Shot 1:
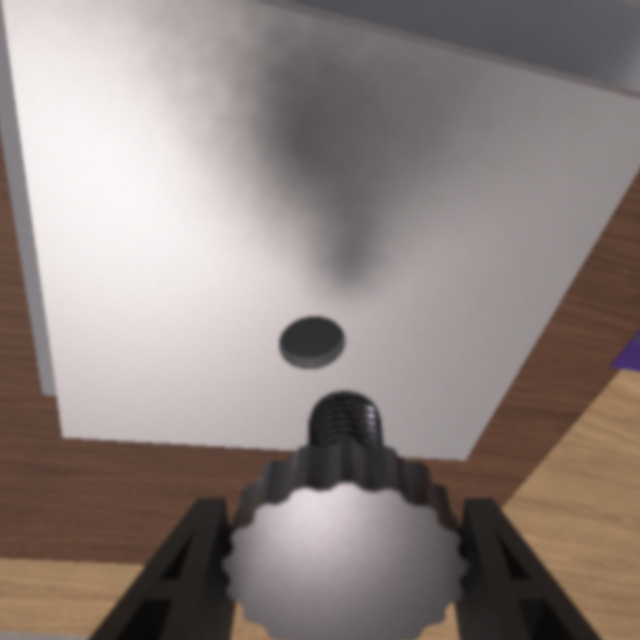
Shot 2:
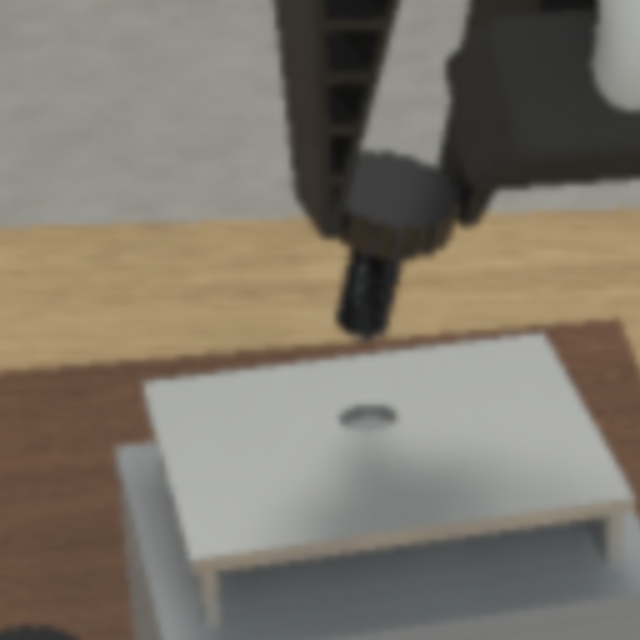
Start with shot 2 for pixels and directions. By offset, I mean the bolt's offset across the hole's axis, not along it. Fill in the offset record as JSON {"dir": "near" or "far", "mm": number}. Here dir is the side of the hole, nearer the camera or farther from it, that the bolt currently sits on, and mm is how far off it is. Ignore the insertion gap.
{"dir": "near", "mm": 5.7}
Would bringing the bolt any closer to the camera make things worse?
Yes
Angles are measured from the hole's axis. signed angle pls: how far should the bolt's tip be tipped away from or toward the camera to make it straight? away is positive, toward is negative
-10°
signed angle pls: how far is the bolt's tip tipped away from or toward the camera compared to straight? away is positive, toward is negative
+10°
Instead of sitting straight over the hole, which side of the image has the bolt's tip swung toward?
Left
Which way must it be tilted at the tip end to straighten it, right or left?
right
